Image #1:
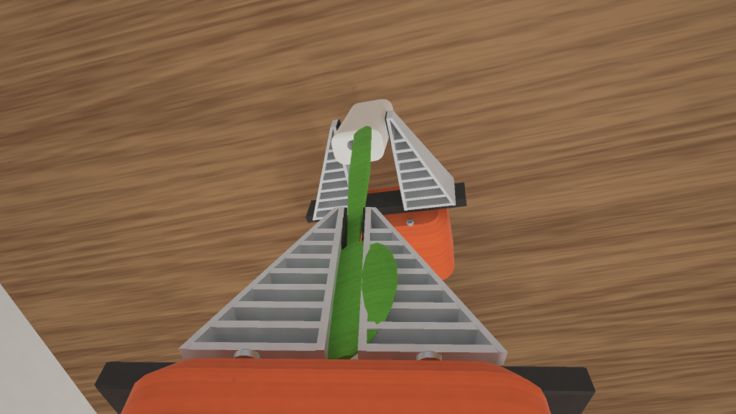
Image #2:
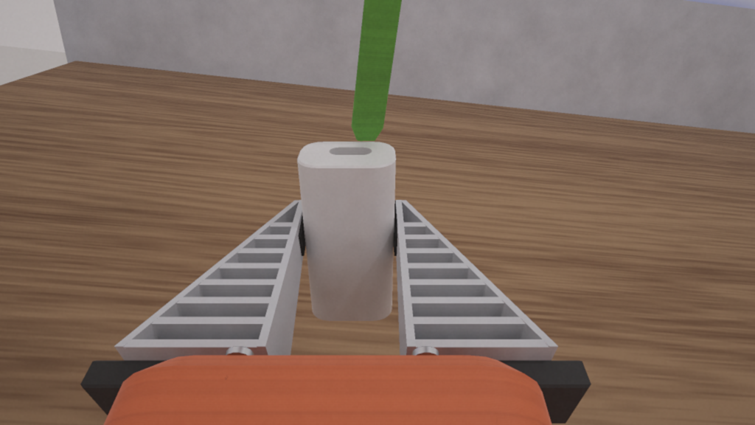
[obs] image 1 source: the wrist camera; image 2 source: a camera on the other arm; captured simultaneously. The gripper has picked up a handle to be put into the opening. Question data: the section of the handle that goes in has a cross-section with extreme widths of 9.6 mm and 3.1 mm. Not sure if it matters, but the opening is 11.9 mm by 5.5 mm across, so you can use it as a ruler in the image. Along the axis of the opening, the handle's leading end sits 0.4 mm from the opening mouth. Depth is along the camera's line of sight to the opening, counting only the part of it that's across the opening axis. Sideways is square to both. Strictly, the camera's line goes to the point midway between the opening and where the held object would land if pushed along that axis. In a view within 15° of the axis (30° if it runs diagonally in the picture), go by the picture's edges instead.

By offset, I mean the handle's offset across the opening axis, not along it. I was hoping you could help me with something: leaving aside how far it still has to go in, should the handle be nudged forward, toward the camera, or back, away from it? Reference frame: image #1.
back
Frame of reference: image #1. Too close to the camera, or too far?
Too close.
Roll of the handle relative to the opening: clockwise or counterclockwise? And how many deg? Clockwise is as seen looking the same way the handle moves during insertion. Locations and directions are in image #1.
18° counterclockwise
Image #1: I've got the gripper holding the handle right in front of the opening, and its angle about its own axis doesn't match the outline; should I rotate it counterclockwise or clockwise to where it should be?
Rotate it 18° clockwise.
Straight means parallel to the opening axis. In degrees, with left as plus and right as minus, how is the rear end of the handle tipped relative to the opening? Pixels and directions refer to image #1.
-7°
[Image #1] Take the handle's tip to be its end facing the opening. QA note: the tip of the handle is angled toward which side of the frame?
Left
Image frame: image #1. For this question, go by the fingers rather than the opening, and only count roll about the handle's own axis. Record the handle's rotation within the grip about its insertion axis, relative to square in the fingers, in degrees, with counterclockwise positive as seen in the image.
+29°
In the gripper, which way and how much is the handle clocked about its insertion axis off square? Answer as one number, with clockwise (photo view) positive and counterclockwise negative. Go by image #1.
-29°
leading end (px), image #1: (363, 129)
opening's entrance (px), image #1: (358, 144)
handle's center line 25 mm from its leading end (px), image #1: (361, 149)
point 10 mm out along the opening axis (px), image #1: (354, 151)
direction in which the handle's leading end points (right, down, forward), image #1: [0.02, -0.51, 0.86]
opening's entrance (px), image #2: (350, 151)
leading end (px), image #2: (365, 139)
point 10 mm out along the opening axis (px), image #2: (349, 116)
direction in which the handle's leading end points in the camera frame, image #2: [-0.13, 0.83, 0.54]
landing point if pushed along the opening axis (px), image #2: (365, 141)
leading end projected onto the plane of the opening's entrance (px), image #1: (363, 129)
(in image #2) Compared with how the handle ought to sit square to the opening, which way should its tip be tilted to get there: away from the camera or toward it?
Toward it
